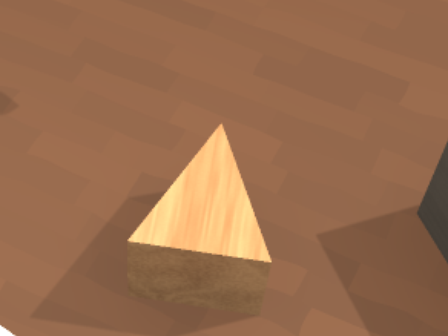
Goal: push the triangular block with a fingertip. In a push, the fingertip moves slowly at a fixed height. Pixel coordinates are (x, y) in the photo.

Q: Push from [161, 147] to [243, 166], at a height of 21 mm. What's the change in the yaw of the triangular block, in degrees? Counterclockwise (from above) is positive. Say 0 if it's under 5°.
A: -28

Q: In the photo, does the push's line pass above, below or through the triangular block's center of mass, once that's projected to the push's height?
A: Above it

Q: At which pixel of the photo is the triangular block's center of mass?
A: [203, 235]

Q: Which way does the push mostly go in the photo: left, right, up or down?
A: right
